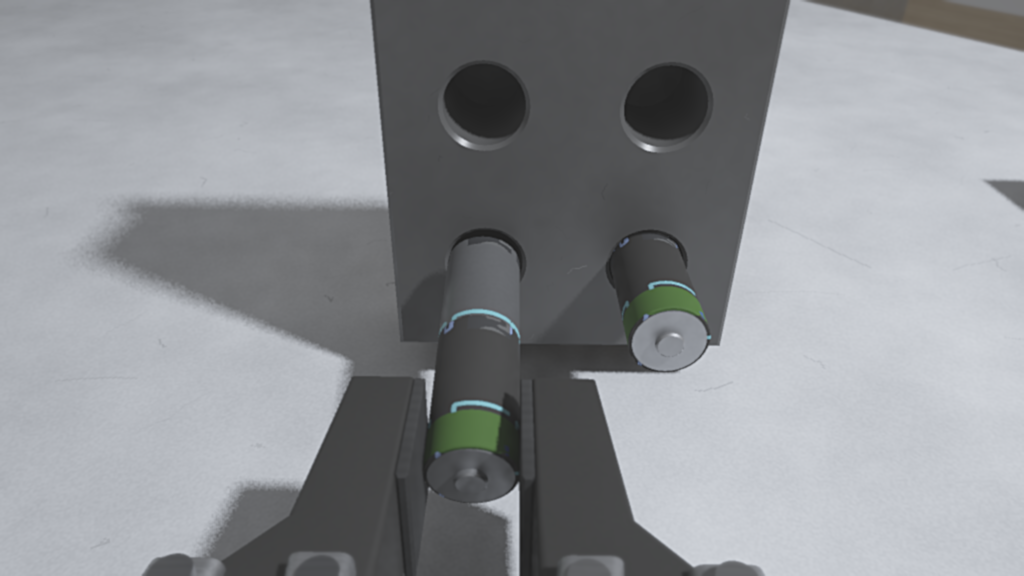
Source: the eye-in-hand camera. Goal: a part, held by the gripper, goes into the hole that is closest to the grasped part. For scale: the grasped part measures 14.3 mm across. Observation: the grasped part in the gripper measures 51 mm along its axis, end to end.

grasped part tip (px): [483, 264]
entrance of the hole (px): [485, 263]
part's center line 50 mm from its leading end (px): [471, 477]
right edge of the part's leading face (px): [519, 266]
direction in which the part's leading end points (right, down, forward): [0.01, -0.64, 0.77]
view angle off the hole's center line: 30.7°
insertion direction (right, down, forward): [0.01, -0.53, 0.85]
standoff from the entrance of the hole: 3.1 mm
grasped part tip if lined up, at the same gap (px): [485, 271]
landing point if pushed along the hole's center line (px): [484, 256]
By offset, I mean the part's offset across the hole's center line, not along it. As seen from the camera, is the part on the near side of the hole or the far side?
near
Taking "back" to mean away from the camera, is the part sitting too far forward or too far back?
too far forward
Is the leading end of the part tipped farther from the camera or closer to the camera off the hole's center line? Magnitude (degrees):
closer, 7.8°
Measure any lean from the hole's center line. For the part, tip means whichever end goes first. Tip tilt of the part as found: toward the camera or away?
As found, the tip is tilted 7.8° toward the camera.
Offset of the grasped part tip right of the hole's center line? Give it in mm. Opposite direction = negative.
-0.4
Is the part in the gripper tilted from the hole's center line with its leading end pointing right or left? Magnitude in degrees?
left, 0.5°
